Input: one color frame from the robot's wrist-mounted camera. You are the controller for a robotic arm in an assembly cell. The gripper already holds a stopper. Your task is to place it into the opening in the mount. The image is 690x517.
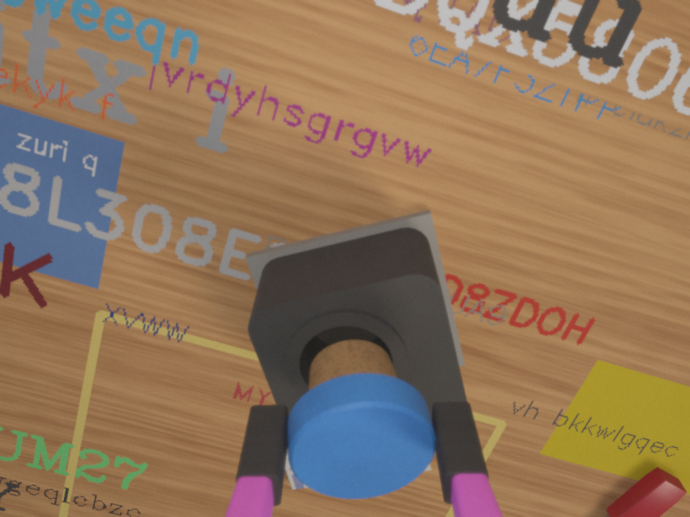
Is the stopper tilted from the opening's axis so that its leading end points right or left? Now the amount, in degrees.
6° left
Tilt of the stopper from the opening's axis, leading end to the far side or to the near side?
near side
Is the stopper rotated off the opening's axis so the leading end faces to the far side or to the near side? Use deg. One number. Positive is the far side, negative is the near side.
-9
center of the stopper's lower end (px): x=350, y=370
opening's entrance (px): x=346, y=365
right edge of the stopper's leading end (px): x=391, y=367
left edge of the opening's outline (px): x=299, y=365
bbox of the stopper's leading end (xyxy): [310, 340, 391, 398]
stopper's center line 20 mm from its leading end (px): x=358, y=422
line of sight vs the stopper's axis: 45°
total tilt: 10°
